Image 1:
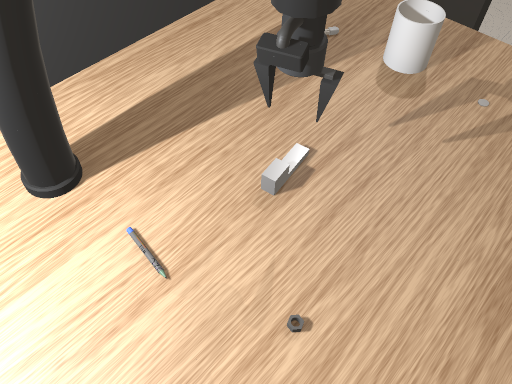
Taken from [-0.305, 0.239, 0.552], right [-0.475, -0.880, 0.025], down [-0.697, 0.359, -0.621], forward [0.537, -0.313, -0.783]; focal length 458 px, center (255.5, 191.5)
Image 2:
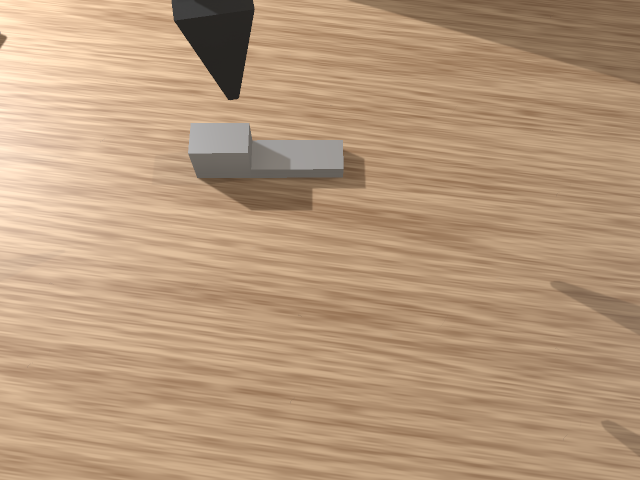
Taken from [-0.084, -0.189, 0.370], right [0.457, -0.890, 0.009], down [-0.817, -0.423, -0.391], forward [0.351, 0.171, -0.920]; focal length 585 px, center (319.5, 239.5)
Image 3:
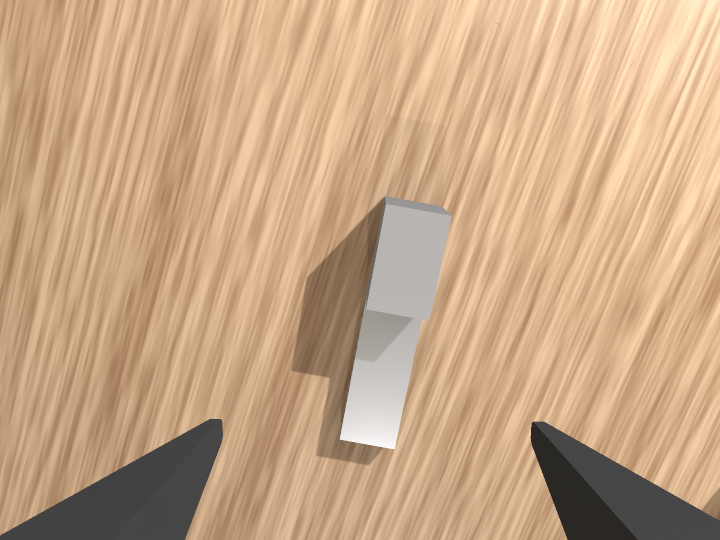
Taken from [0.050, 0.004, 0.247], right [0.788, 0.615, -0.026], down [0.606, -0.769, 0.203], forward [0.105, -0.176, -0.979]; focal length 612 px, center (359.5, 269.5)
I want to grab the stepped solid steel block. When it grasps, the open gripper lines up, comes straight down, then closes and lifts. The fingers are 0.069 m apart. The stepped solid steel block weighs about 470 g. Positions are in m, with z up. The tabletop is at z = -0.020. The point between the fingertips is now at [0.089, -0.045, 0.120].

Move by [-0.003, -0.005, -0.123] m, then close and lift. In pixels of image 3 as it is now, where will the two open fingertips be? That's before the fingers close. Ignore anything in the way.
[281, 299] and [444, 299]

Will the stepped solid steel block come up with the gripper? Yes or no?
Yes
